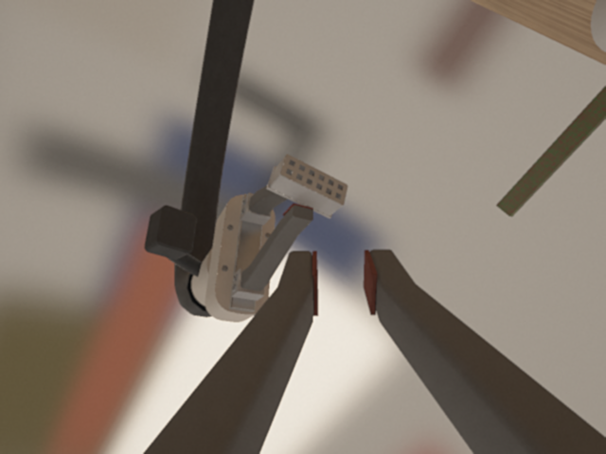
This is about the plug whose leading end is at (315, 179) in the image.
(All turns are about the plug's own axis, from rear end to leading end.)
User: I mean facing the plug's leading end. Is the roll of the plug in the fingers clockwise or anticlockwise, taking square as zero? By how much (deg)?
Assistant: 12 degrees clockwise

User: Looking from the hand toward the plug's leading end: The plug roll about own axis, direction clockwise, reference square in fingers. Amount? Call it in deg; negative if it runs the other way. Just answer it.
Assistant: -12

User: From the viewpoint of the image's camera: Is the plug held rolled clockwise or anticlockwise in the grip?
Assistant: clockwise

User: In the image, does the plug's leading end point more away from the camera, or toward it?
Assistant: toward
